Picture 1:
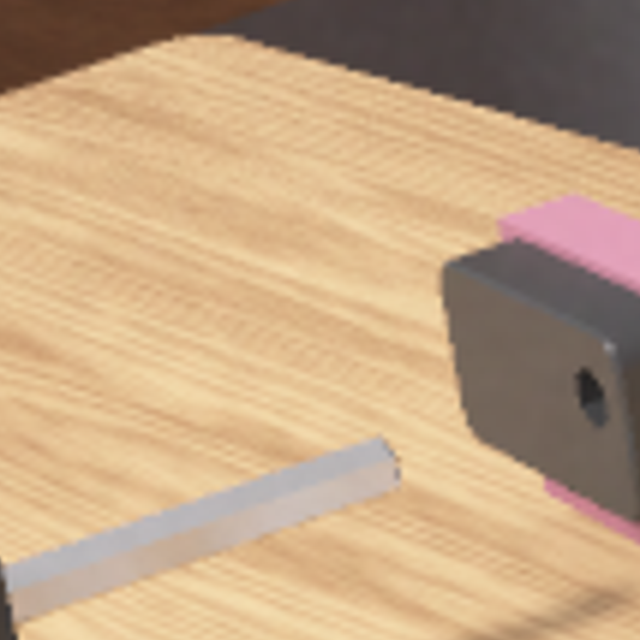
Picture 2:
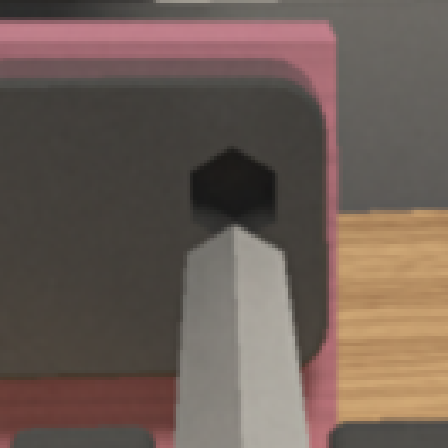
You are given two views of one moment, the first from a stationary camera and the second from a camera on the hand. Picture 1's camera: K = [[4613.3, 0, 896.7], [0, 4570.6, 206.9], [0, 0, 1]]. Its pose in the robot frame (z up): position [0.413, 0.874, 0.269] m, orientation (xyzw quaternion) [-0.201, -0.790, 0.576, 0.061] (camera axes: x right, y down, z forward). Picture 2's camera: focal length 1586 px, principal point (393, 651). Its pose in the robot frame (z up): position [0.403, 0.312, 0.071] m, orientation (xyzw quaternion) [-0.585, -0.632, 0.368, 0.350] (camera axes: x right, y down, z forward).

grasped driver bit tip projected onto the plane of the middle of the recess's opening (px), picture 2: (232, 188)
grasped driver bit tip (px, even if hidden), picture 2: (235, 278)
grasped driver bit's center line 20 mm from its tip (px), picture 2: (238, 357)
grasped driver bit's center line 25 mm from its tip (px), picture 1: (225, 520)
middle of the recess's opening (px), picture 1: (592, 398)

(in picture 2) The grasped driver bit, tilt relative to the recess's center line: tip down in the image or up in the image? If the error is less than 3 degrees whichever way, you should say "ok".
ok

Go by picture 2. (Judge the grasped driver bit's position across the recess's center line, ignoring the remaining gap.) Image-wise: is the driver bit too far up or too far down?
Too far up

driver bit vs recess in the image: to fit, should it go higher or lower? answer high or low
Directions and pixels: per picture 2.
low
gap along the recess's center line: 32.4 mm
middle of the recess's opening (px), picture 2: (233, 196)
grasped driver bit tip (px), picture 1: (388, 463)
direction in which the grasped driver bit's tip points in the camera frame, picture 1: [0.83, -0.29, 0.47]
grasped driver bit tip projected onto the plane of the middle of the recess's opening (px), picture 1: (590, 392)
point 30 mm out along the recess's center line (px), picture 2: (236, 280)
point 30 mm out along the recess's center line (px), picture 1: (405, 464)
